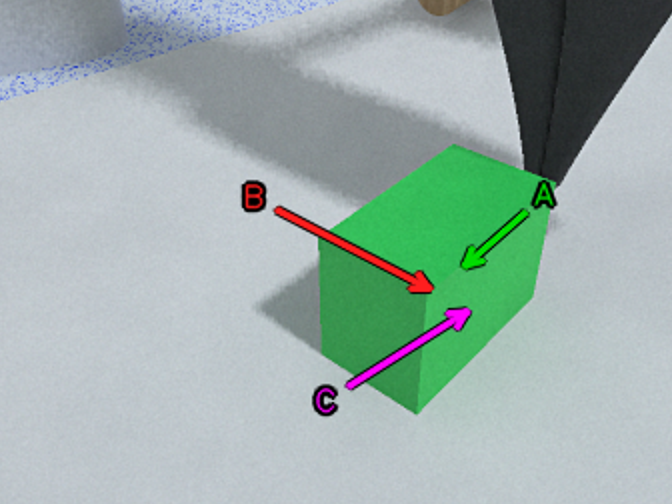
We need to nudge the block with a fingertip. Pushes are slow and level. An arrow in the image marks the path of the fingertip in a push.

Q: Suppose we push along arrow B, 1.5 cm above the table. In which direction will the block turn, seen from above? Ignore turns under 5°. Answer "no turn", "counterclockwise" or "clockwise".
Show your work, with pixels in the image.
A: The push goes from (277, 210) to (429, 288).
In the image, it goes mostly right.
The center of mass is at (436, 270). Projected to the push's height, it's at (435, 274).
The push's line passes below the center of mass.
Pushing right, below the center of mass, turns it counterclockwise.
Answer: counterclockwise
